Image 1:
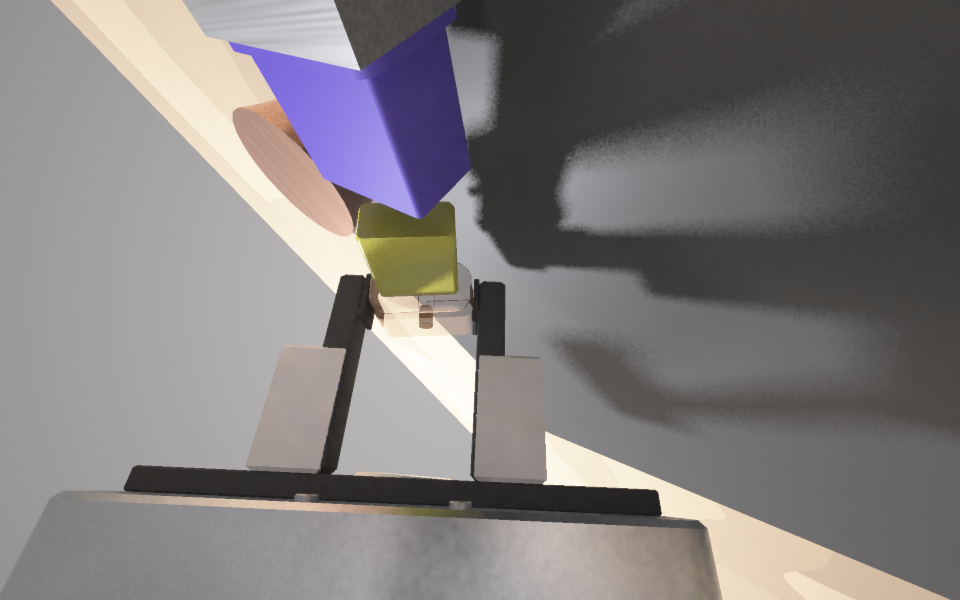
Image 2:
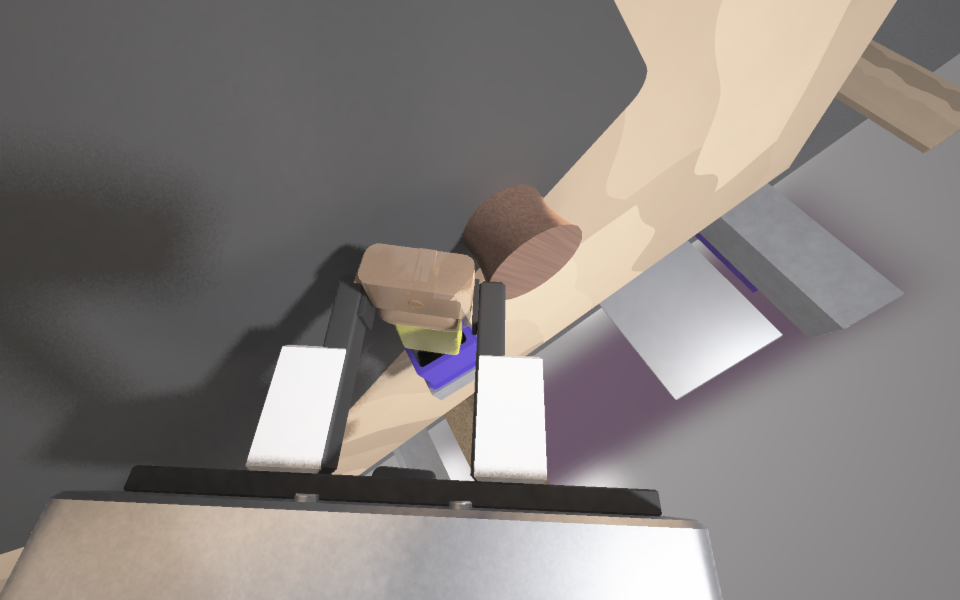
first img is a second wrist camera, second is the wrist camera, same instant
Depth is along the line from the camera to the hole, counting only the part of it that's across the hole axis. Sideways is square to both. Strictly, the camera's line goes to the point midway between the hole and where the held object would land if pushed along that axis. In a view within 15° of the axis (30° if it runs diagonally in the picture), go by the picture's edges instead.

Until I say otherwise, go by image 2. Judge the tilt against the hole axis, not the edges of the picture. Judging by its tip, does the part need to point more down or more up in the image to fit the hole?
up

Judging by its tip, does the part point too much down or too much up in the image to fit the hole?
down

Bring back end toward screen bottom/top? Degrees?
Toward screen bottom, 5°

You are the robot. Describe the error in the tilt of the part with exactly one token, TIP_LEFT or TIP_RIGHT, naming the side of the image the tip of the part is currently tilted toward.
TIP_LEFT

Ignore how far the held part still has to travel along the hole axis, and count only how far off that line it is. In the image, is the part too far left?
No

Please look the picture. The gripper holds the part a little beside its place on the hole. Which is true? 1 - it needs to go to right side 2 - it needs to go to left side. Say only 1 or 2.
2

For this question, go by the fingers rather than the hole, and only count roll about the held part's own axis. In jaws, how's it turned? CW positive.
+6°

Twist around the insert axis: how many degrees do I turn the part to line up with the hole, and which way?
37°, counterclockwise

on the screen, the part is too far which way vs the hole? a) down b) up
a
